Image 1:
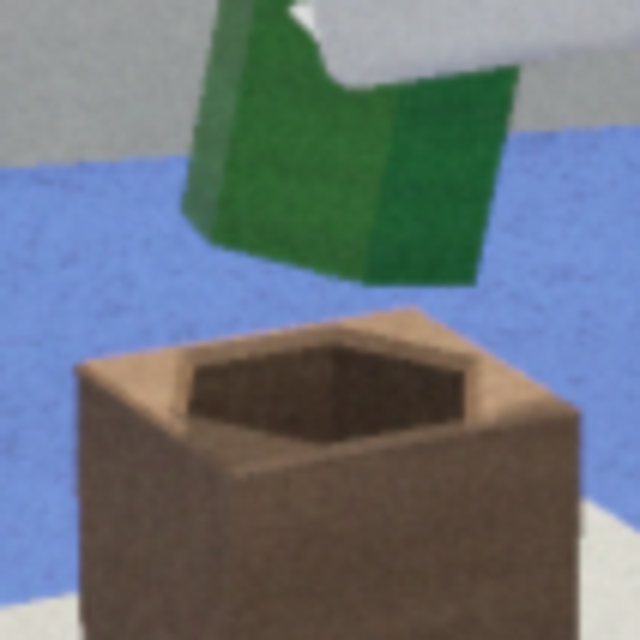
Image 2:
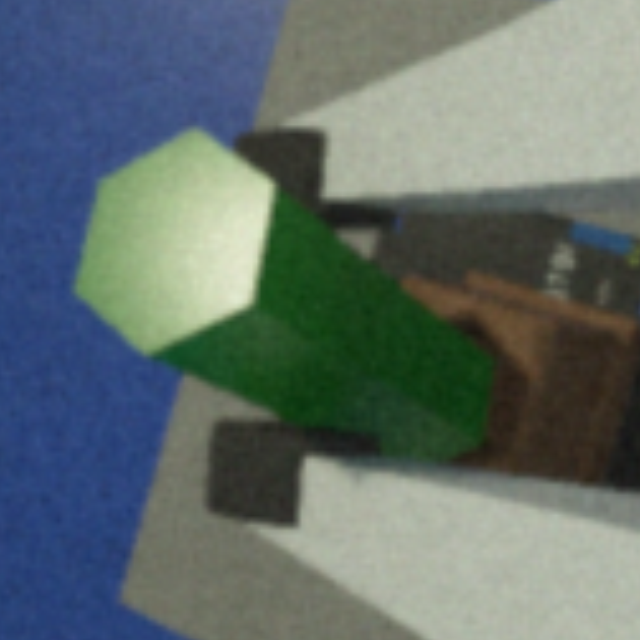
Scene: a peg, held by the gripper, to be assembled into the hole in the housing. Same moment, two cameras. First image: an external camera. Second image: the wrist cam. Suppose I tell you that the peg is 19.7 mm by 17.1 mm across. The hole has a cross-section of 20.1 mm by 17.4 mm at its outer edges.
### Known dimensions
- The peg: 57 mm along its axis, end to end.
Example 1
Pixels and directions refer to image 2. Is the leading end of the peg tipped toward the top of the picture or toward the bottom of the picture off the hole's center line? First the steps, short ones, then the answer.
Leading end at [421, 394]
50 mm back along its center line: [215, 266]
If it were straight, that would be at [186, 400]
The difference has a component of 133.1 px toward the top of the picture
At about 11.62 px/mm, that's 133.1 / 11.62 = 11.5 mm
Its rear end leans asin(11.5 / 50) = 13° that way, so its leading end points toward the bottom of the picture
Final answer: Down
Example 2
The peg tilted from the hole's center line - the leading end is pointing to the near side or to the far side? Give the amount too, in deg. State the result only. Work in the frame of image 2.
3 degrees to the far side
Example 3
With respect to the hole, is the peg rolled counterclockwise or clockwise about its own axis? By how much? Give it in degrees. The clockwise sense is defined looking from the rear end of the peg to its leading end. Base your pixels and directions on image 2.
13 degrees counterclockwise
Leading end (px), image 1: [326, 249]
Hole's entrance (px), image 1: [327, 383]
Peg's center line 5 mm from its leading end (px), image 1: [341, 172]
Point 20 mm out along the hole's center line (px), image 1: [327, 81]
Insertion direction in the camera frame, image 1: [-0.05, 0.90, 0.43]
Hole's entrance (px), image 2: [450, 393]
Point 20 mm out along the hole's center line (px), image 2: [382, 395]
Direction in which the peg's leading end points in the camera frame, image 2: [0.43, 0.32, 0.84]
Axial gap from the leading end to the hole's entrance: 9.0 mm
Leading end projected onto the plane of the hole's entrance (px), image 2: [450, 393]
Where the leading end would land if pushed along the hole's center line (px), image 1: [327, 383]
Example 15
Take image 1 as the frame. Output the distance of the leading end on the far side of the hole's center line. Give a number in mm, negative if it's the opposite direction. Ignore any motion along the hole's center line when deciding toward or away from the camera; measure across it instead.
0.0
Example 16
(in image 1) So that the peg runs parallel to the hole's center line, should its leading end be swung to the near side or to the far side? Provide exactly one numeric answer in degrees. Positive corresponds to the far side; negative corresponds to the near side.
8
